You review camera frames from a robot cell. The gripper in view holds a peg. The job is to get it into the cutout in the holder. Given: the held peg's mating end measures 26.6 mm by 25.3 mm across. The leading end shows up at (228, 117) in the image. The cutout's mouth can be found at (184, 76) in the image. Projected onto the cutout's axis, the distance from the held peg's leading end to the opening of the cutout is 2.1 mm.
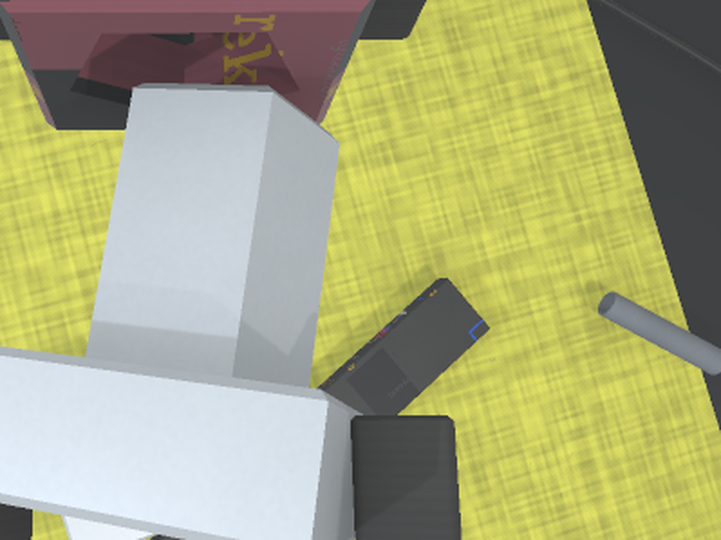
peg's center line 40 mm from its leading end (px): (177, 445)
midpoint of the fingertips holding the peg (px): (177, 418)
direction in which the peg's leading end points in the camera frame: [0.15, -0.96, 0.21]
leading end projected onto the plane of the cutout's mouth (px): (228, 100)

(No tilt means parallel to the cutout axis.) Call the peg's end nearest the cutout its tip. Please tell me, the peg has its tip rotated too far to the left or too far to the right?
Too far to the right.

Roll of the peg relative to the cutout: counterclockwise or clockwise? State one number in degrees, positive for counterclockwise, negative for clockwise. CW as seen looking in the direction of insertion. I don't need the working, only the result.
17

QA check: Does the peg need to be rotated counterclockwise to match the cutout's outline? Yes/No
No

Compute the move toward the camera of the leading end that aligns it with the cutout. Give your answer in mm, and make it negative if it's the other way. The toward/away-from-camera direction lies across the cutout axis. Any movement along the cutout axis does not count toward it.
8.0
